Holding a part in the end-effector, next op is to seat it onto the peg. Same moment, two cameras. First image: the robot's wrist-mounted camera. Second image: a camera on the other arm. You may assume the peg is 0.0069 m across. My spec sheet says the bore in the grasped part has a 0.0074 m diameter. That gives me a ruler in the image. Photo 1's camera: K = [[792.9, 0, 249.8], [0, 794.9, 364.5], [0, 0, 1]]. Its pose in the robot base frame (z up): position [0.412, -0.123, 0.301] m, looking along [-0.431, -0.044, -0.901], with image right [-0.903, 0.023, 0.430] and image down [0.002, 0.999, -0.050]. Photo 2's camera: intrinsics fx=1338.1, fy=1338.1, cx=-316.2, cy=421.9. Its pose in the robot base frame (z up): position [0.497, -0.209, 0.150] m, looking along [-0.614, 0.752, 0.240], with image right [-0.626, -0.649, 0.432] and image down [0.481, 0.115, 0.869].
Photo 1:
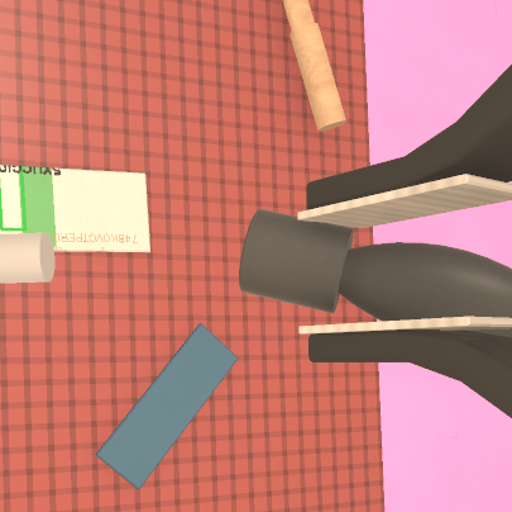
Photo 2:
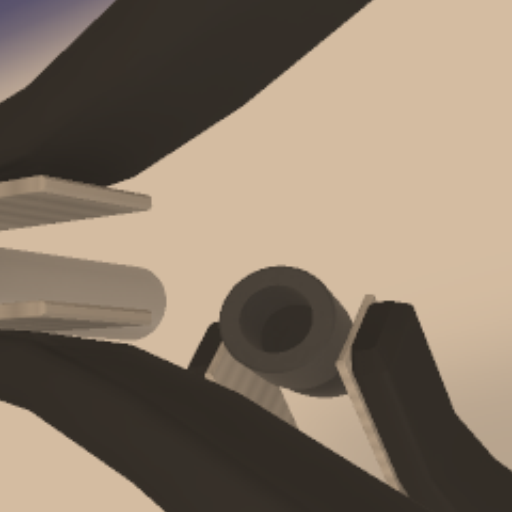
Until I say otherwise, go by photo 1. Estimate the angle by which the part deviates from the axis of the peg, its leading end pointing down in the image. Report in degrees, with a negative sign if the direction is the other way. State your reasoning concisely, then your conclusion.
Leading end at (250, 250)
30 mm back along its center line: (467, 298)
If it were straight, that would be at (469, 242)
The difference has a component of 55.0 px down in the image
At about 7.5 px/mm, that's 55.0 / 7.5 = 7.3 mm
Its back end leans asin(7.3 / 30) = 14° that way, so its leading end points up in the image
Answer: -14
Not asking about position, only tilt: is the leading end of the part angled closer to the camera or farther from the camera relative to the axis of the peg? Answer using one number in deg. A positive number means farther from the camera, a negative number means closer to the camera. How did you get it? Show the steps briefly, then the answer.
If it were straight, the part would be seen about 87° from end-on
It's seen about 79° from end-on
Its back end leans 87 - 79 = 8° closer to the camera, so its leading end points farther from the camera
Answer: 8
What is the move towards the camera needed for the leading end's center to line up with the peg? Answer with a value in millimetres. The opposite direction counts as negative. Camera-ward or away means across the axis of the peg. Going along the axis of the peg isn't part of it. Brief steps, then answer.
Photo 1: leading end at (250, 250), peg at (47, 257)
Photo 2: leading end at (275, 319), peg at (132, 303)
Let g be the gap along the axis, d the offset away from photo 1's camera, and s the offset downward in photo 1
s ≈ 0.0 mm
In photo 1 it looks 27.3 mm out along the axis: 0.95 g + 0.3 d = 27.3
In photo 2 it looks 0.0 mm across the axis (down is positive): -1.0 d + 0.09 s = 0.0
Solving: g = 28.7 mm, d = 0.0 mm
Answer: 0.0
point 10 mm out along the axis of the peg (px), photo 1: (117, 254)
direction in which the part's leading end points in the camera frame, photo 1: [-0.96, -0.24, 0.15]
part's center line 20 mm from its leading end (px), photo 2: (309, 348)
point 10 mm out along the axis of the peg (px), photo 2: (187, 309)
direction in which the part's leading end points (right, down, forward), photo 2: [-0.56, -0.11, -0.82]
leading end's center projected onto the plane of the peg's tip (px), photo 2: (132, 303)
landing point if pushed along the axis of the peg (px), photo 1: (47, 257)
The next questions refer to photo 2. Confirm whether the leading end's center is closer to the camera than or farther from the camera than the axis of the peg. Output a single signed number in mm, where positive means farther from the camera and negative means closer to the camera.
0.0
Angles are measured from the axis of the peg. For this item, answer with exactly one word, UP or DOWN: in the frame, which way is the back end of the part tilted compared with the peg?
DOWN
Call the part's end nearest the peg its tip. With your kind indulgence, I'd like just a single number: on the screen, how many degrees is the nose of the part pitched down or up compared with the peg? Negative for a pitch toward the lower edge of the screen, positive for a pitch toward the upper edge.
+9°
